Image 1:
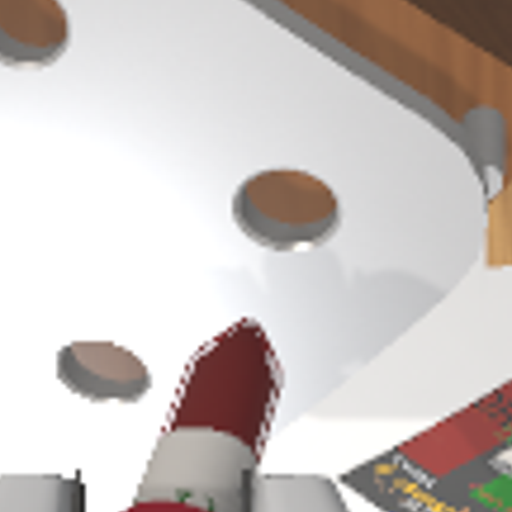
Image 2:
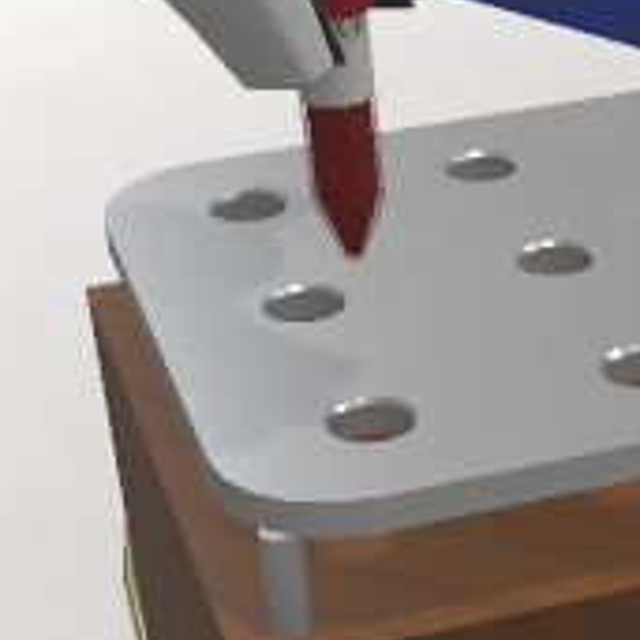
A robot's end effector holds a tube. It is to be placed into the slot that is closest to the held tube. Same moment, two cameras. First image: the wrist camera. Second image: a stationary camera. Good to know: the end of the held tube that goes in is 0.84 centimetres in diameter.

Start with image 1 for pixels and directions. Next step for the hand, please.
It's lined up and straight, so guide it straight in.
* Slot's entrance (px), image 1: (286, 210)
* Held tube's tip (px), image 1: (250, 325)
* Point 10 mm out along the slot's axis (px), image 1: (271, 261)
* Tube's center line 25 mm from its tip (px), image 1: (191, 499)
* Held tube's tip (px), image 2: (355, 258)
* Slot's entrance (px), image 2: (371, 419)
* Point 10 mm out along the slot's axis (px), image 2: (364, 345)
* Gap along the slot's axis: 21.2 mm
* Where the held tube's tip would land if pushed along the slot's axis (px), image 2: (372, 419)
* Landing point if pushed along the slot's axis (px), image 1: (286, 210)
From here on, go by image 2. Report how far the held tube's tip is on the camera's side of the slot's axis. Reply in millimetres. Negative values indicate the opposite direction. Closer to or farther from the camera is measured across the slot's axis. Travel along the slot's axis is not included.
0.0
